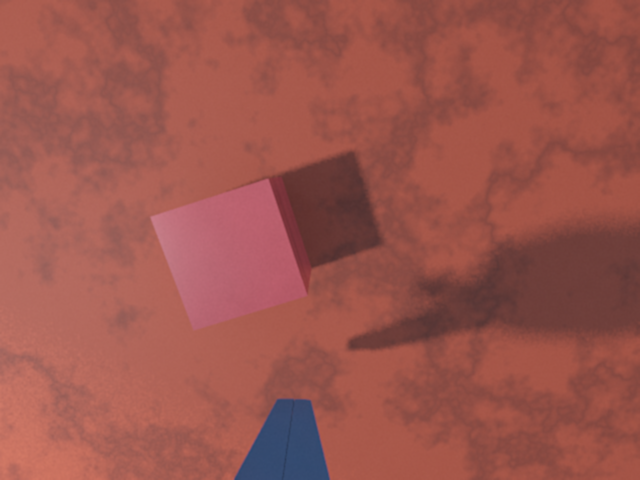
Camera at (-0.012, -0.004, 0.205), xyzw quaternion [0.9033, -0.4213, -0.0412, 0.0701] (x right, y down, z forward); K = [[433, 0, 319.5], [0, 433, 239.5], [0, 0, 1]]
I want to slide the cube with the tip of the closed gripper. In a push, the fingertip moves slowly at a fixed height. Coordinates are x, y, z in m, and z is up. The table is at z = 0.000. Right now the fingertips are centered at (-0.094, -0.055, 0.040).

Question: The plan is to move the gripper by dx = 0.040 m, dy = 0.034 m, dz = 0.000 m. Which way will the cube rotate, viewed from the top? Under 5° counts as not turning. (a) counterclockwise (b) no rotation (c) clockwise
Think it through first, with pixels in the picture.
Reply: The push goes from (294, 403) to (291, 279).
In the picture, it goes mostly up.
The center of mass is at (241, 246). Projected to the push's height, it's at (233, 253).
The push's line passes right of the center of mass.
Pushing up, right of the center of mass, turns it counterclockwise.
Answer: a
